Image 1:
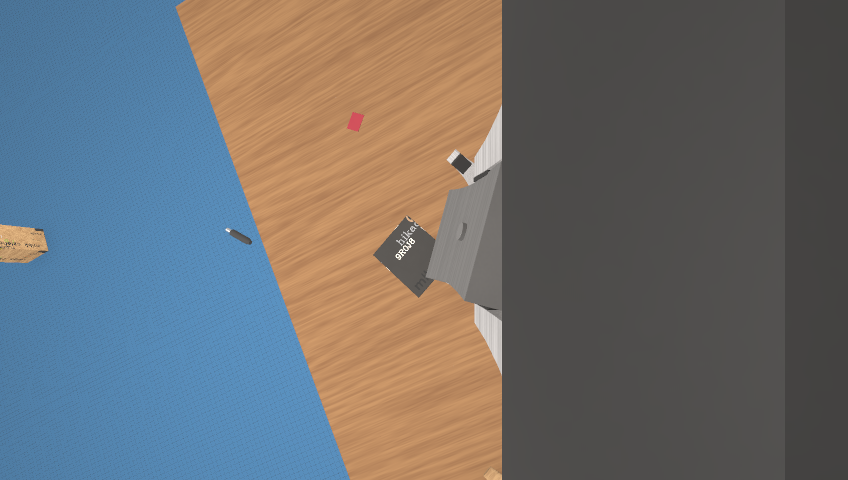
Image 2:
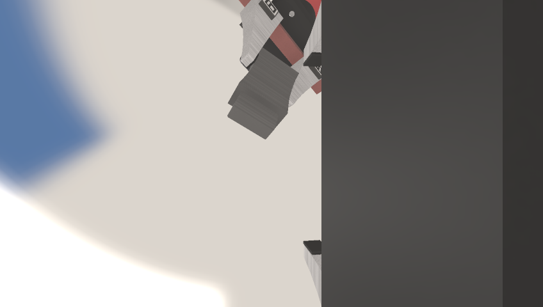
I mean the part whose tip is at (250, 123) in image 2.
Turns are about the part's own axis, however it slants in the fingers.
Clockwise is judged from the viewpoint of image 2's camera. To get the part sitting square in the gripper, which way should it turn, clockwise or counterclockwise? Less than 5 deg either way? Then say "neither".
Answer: Clockwise
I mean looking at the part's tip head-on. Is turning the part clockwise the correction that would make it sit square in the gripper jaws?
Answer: Yes
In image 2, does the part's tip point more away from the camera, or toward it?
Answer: Toward
